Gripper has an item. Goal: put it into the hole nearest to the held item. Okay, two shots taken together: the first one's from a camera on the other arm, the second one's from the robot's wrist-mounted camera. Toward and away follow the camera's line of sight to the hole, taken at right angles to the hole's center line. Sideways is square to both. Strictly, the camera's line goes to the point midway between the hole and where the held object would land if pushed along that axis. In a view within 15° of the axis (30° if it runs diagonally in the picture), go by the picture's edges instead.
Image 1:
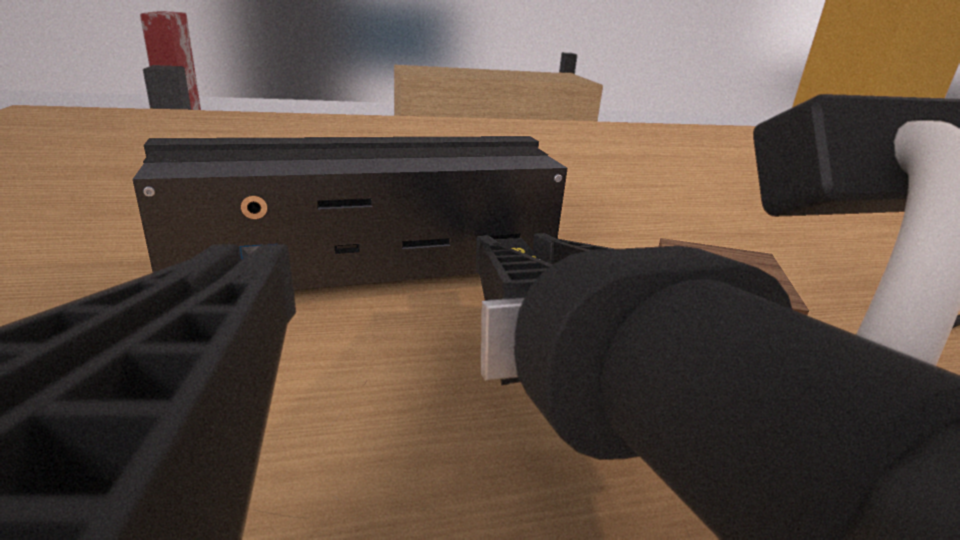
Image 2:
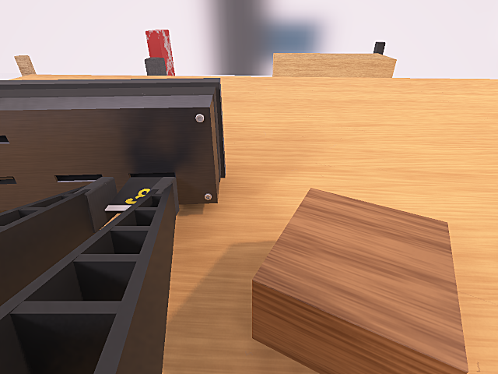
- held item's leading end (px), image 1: (501, 240)
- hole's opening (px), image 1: (499, 238)
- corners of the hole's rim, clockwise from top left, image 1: (478, 237), (520, 234), (520, 239), (477, 242)
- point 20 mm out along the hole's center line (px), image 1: (512, 253)
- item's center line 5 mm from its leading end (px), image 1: (503, 244)
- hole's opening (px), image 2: (152, 176)
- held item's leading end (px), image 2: (151, 178)
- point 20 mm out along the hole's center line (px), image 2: (142, 195)
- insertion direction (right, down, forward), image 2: [-0.06, -0.54, 0.84]
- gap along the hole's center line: 2.4 mm
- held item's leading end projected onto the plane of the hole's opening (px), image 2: (152, 176)
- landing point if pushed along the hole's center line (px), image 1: (499, 238)
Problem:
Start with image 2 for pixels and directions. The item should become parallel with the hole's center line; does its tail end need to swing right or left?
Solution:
right
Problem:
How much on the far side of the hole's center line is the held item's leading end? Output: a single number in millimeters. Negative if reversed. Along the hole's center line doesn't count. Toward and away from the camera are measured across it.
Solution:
0.1
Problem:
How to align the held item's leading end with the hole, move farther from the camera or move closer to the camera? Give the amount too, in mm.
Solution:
closer, 0.1 mm
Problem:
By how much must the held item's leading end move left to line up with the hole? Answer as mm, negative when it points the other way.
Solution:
0.3
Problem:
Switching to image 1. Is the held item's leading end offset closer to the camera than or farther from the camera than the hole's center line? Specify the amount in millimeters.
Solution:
farther, 0.3 mm
